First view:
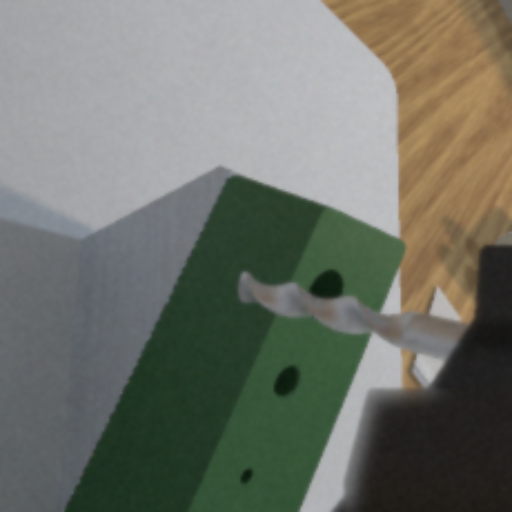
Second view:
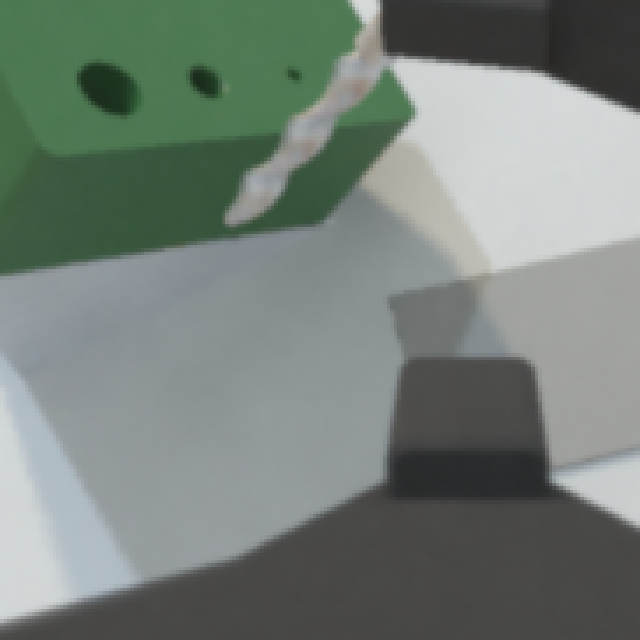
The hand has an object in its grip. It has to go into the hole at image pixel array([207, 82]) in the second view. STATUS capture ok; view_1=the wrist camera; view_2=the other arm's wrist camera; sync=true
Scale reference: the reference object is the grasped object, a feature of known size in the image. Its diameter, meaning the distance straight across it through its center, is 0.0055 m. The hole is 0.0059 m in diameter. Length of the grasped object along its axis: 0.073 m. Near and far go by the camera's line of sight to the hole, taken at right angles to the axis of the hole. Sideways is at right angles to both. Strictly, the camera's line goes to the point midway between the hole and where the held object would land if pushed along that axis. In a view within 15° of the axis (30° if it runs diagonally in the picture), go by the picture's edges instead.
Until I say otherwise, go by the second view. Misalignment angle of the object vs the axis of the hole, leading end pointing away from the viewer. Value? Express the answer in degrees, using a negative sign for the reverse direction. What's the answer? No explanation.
9

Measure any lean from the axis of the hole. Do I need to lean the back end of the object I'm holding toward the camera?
No.

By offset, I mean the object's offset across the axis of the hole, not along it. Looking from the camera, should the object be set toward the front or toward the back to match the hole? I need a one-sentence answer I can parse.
It should be set toward the back.

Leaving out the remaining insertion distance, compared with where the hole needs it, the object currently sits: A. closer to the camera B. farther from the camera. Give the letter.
A

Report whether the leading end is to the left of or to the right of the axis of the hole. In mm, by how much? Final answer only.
14.7 mm right

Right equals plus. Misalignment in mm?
14.7 mm

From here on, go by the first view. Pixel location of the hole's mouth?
[287, 382]

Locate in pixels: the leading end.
[244, 287]

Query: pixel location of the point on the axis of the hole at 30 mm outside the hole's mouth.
[398, 443]

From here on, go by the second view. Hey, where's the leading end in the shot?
[237, 213]

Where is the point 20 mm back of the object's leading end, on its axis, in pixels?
[300, 138]

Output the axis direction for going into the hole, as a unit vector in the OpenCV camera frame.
[-0.55, 0.54, 0.64]

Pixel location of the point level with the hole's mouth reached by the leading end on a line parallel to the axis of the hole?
[212, 243]

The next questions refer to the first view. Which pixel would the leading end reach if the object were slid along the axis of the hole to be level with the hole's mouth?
[218, 274]

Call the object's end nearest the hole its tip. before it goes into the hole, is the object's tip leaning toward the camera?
no

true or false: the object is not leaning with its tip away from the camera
false
